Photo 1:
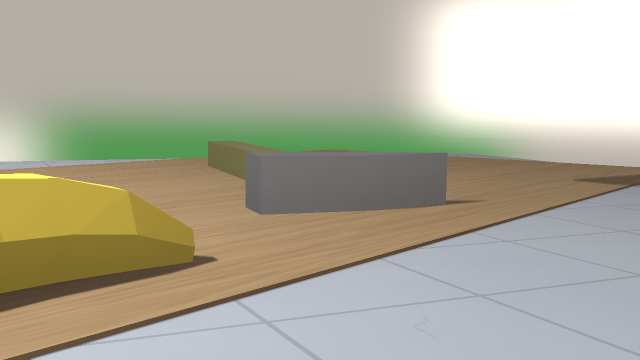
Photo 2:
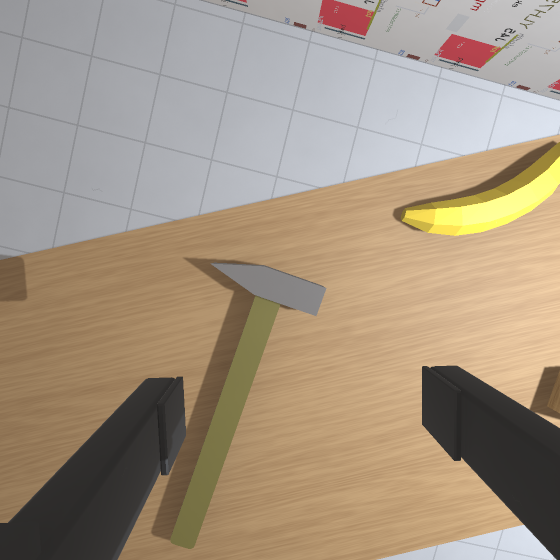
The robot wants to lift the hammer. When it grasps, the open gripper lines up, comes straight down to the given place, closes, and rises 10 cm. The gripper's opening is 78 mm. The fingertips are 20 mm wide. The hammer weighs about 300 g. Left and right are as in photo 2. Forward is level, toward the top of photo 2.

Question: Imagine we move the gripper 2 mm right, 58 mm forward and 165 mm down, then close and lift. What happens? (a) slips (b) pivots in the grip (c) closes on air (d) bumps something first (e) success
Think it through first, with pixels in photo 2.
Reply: Open fingertips: (234, 241) and (336, 238)
Their height above the table: 10 mm
Way in: clear.
Between the pads: nothing. They close 7 mm to the side of it.
Answer: c

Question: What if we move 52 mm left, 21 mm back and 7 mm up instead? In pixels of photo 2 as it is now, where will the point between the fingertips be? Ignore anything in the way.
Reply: (140, 478)

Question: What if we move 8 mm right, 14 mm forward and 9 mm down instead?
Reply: (324, 350)
